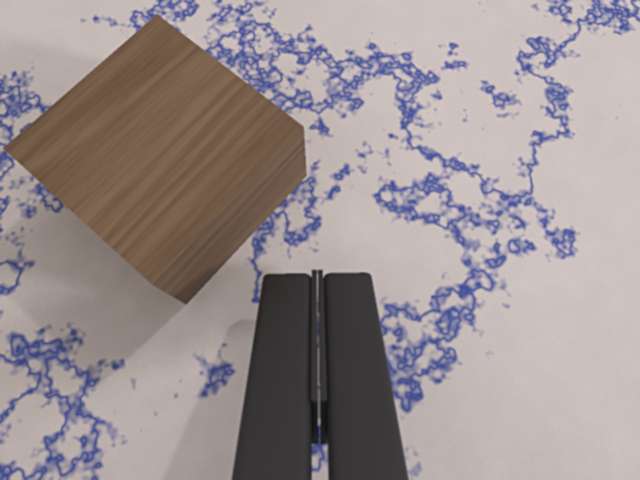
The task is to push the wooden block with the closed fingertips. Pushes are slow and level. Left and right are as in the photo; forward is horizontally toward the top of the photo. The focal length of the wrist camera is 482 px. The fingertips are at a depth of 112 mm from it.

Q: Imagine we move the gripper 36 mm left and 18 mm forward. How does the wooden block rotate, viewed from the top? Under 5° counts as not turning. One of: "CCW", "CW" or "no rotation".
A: CW

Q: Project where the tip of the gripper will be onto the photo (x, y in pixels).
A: [169, 214]

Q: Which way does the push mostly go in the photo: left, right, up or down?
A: left

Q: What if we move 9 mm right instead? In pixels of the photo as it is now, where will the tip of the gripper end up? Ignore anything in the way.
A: [354, 289]

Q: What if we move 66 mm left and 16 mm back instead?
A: [20, 358]
